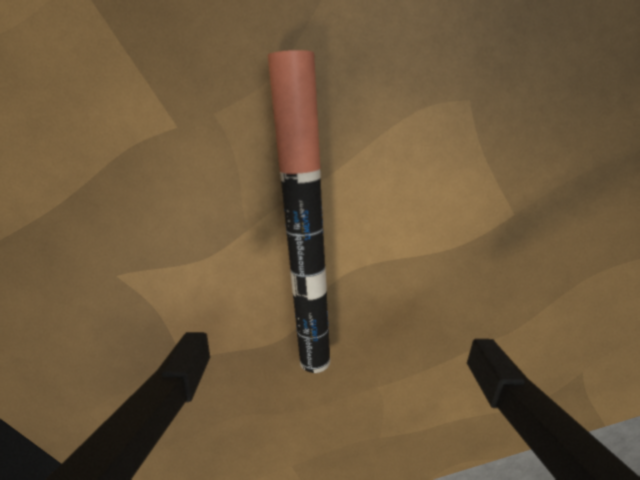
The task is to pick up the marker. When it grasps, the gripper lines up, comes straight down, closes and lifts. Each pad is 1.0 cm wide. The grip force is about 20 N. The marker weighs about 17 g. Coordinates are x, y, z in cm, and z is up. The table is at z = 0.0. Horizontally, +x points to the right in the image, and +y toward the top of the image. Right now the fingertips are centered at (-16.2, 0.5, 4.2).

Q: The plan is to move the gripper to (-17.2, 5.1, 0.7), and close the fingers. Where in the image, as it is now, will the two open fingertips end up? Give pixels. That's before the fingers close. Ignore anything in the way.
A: (196, 199) and (430, 205)

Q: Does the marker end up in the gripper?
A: Yes.

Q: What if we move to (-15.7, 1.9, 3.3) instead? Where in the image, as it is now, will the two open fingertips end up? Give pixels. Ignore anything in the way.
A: (223, 299) and (479, 305)

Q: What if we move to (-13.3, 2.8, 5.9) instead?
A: (279, 323) and (606, 331)

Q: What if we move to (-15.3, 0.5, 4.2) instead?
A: (233, 345) and (493, 351)

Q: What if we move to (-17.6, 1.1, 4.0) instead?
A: (170, 328) and (433, 334)

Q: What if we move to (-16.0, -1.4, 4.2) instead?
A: (221, 382) and (465, 387)
